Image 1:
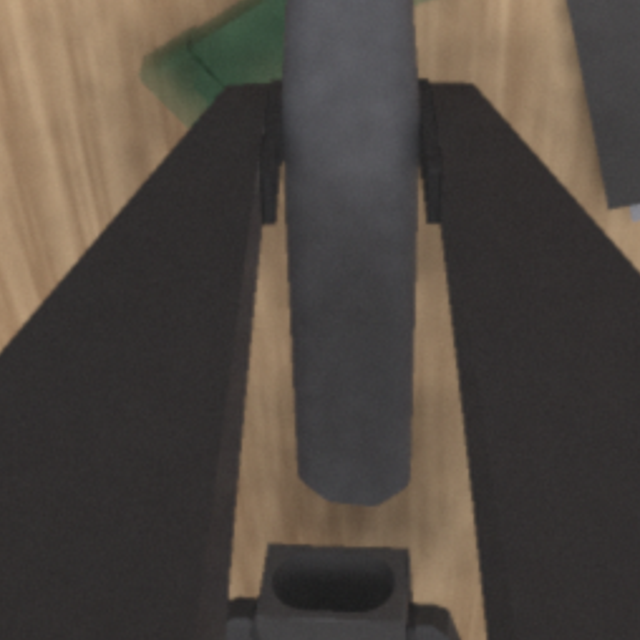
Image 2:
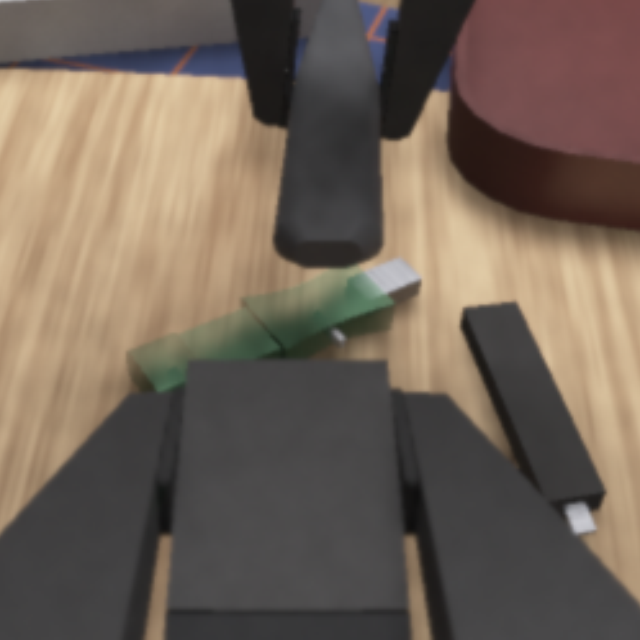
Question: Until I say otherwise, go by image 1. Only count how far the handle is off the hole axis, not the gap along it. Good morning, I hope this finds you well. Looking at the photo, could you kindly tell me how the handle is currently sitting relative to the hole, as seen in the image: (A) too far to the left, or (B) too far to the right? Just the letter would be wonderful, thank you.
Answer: B
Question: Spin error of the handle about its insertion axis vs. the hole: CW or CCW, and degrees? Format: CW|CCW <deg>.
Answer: CW 3
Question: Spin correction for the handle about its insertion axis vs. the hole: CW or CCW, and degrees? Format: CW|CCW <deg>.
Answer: CCW 3
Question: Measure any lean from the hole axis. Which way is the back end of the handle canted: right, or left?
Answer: It's canted right.
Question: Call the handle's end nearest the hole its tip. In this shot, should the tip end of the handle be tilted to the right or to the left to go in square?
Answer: It should be tilted to the right.
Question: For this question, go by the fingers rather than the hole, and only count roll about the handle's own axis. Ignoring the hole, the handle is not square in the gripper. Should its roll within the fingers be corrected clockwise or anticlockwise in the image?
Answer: Anticlockwise
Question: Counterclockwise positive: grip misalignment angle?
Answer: -9°
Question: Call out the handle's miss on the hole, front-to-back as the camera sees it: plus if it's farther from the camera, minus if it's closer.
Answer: -3.1 mm
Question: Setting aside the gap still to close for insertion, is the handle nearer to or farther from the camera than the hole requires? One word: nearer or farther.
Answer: nearer
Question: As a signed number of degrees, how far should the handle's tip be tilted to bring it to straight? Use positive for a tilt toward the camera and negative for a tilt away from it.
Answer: -6°
